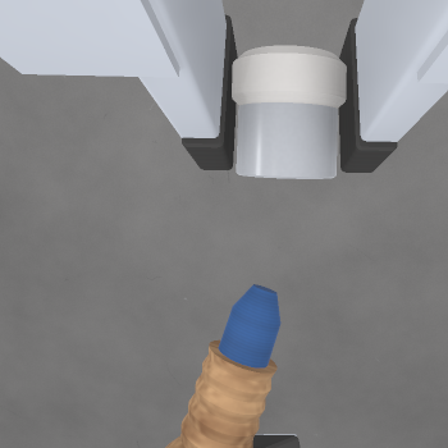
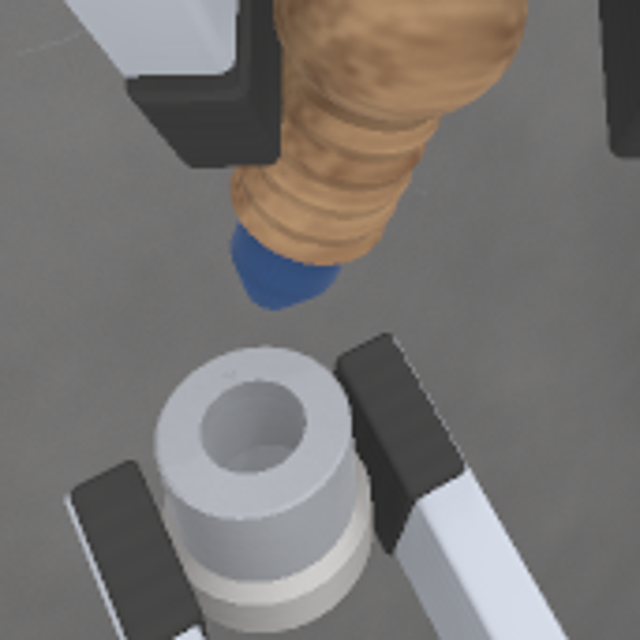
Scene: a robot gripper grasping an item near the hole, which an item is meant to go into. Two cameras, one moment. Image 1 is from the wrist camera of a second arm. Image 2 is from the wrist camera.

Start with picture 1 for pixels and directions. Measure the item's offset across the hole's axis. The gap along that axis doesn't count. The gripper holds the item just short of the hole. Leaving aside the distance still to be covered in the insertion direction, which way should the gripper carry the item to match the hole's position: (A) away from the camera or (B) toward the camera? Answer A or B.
A
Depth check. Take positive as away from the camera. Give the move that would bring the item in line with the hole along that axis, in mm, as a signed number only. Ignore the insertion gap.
+2
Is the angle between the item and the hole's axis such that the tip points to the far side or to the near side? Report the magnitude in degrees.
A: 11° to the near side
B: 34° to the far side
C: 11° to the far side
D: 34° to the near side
C
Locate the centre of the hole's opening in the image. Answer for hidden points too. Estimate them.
(286, 175)
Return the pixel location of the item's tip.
(265, 288)
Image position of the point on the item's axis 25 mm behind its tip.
(219, 426)
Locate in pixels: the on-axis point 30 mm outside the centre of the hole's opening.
(281, 325)
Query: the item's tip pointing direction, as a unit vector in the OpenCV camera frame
[0.32, -0.92, 0.22]
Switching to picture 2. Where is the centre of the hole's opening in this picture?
(253, 425)
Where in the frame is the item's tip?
(271, 287)
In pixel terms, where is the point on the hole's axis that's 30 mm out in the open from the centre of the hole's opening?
(217, 232)
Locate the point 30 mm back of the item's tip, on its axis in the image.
(374, 52)
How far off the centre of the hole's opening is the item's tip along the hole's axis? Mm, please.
22 mm
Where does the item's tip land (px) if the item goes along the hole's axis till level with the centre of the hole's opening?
(291, 423)
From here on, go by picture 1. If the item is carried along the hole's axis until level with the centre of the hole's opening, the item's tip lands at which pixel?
(268, 175)
